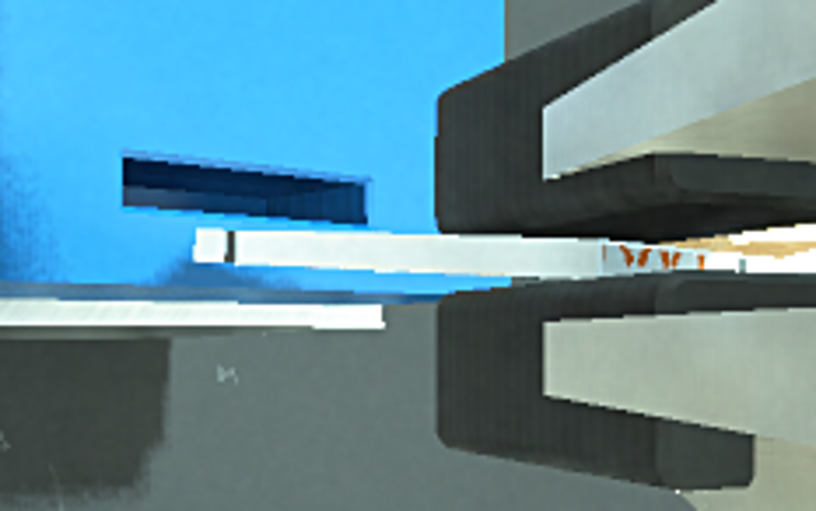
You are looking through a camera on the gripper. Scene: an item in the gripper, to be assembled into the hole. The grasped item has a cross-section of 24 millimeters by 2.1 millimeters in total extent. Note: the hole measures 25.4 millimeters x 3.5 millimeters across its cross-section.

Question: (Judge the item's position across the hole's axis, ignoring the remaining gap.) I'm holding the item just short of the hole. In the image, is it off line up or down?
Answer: down
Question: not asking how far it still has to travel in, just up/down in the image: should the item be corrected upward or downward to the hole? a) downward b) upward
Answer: b
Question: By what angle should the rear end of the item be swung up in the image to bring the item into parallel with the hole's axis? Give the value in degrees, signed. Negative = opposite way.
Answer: +6
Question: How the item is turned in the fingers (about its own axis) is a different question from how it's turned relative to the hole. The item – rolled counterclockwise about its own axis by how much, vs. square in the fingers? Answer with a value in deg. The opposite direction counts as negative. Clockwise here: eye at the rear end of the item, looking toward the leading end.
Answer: 0
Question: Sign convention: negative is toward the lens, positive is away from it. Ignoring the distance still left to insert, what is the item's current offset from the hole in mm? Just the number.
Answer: -1.7
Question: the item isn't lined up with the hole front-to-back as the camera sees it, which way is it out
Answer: forward, toward the camera
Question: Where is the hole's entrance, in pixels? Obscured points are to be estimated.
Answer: (258, 193)
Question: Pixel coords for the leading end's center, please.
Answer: (320, 253)
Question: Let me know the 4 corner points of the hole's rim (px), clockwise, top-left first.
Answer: (126, 156), (370, 183), (371, 225), (126, 205)
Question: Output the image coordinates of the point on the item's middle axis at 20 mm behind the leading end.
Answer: (546, 261)
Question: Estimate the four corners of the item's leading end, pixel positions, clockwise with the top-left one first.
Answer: (194, 229), (428, 246), (427, 273), (192, 261)
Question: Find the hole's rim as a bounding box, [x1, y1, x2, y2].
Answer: [126, 156, 371, 225]
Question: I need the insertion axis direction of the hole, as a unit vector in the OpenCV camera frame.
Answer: [-0.80, 0.03, 0.60]
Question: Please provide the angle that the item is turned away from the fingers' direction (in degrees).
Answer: 30
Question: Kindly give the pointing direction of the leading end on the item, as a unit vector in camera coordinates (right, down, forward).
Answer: [-0.80, -0.07, 0.60]
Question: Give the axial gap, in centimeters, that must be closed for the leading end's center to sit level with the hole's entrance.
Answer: 0.75 cm
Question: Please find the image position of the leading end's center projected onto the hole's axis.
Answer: (328, 182)
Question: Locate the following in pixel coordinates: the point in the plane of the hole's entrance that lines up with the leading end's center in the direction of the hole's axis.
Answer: (250, 260)
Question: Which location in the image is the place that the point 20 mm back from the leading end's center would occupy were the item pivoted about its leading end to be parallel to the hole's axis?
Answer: (546, 230)
